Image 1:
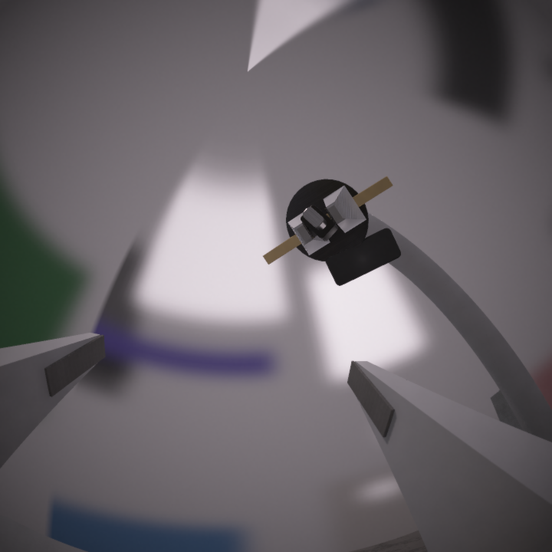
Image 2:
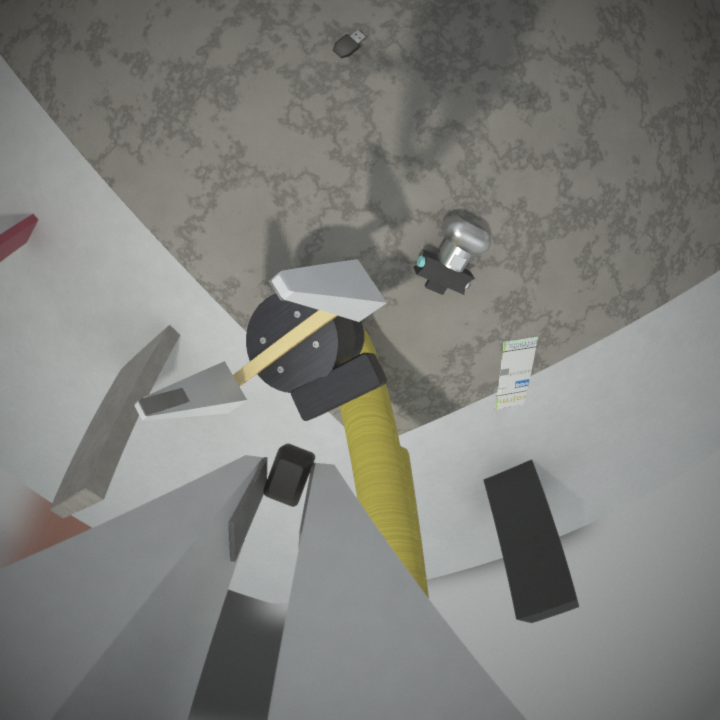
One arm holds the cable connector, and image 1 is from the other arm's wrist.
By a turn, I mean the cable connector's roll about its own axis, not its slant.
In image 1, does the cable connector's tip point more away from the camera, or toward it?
toward
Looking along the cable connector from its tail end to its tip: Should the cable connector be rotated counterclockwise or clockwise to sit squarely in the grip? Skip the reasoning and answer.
counterclockwise
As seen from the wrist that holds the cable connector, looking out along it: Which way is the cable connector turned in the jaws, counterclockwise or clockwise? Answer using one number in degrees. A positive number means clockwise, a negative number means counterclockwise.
16
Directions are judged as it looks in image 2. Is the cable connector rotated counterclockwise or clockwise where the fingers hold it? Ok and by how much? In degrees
16° clockwise
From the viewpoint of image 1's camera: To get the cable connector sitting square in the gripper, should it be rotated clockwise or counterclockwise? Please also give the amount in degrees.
16° clockwise
